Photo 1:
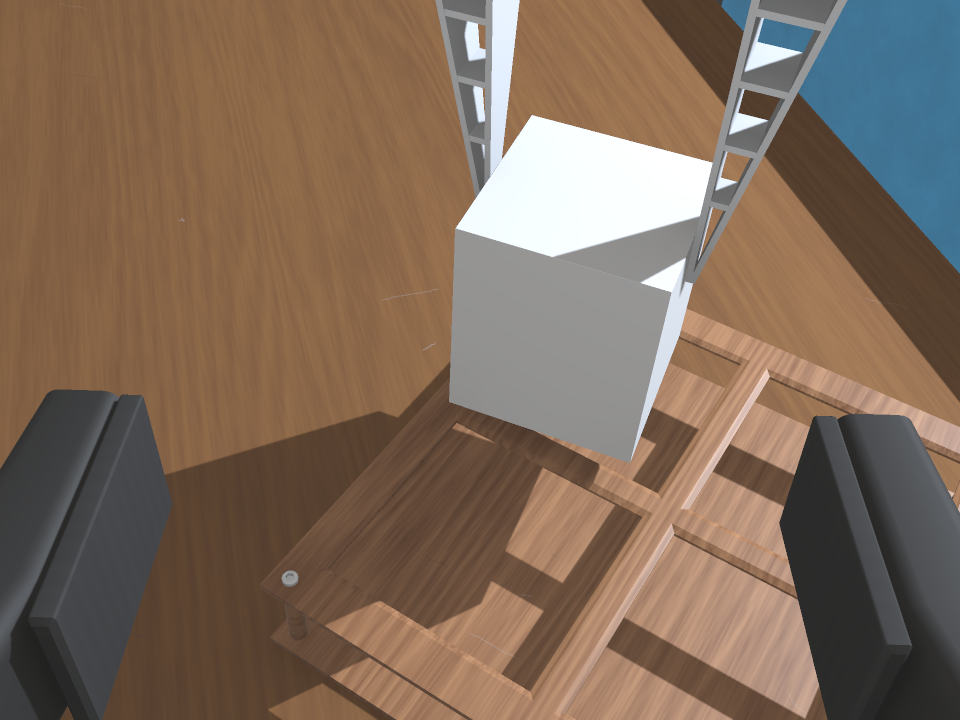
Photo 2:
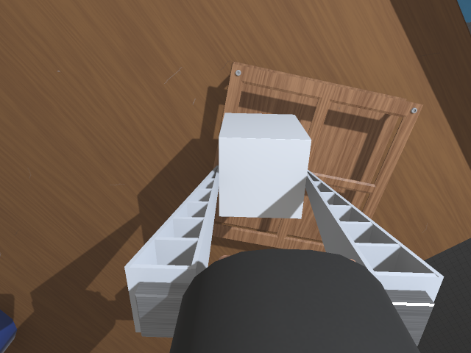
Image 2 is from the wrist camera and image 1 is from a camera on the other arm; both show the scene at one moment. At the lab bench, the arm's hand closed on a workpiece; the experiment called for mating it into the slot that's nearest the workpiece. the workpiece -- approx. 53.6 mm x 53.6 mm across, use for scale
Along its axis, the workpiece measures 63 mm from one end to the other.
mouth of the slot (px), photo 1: (611, 379)
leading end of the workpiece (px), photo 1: (568, 367)
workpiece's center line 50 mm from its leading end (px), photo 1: (588, 236)
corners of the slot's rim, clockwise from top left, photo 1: (572, 286), (741, 362), (658, 491), (474, 398)
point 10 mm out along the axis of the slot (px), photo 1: (615, 357)
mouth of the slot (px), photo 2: (271, 129)
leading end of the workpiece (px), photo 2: (257, 146)
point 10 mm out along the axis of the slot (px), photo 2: (272, 132)
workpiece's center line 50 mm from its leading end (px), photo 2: (261, 171)
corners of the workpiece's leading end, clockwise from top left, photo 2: (224, 112), (294, 114), (288, 177), (224, 176)
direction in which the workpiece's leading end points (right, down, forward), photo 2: [0.02, -0.42, 0.91]
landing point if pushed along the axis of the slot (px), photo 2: (257, 142)
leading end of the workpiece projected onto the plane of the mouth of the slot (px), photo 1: (564, 394)
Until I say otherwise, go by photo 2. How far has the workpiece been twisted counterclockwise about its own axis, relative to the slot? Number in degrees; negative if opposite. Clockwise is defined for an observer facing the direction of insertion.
10
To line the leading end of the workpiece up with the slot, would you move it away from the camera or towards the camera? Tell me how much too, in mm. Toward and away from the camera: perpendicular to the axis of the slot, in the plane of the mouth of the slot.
towards, 8.4 mm
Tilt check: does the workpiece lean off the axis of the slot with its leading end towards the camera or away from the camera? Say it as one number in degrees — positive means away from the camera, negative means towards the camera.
0
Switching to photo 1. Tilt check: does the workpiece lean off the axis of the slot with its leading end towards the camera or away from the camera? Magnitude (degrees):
0 deg
